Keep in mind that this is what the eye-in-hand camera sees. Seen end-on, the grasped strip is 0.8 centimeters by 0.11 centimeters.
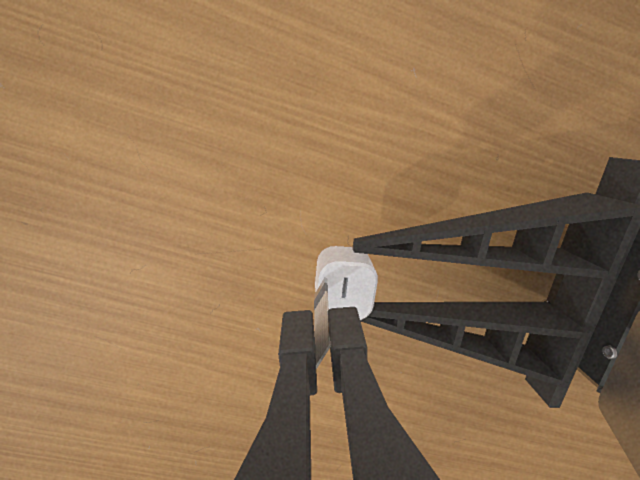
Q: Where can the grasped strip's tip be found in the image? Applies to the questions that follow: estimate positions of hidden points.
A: (320, 286)

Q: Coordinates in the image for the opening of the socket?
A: (344, 288)

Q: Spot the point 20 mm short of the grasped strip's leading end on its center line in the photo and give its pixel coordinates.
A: (321, 318)

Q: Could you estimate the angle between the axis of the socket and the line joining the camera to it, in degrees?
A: 29

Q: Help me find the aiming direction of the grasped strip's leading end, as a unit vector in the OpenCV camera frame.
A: [-0.02, -0.33, 0.94]

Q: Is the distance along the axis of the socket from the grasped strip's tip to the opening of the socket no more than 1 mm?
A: Yes

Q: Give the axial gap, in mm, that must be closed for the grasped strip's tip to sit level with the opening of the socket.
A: 0.2 mm

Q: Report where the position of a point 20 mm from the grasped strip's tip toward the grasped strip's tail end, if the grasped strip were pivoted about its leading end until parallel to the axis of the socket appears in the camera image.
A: (323, 318)

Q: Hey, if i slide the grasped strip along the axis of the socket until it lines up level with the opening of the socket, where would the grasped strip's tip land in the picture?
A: (320, 286)

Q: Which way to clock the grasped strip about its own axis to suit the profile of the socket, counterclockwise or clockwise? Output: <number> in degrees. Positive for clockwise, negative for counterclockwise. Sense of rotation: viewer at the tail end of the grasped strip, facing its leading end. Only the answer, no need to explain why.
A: -22

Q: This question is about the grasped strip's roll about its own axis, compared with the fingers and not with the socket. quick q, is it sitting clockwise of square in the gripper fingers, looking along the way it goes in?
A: yes

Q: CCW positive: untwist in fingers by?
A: +31°

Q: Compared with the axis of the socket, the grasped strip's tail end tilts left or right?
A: Left

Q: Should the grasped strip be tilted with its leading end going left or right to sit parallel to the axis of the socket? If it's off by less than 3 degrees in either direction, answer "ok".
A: ok

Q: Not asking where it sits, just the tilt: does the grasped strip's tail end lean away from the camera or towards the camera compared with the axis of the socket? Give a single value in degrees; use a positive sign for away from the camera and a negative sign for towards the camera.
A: -1

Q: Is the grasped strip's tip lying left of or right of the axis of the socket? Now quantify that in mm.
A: 8.6 mm left

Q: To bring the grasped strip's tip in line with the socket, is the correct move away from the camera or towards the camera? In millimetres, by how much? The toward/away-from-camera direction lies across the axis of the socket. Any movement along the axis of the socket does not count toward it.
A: 2.5 mm away
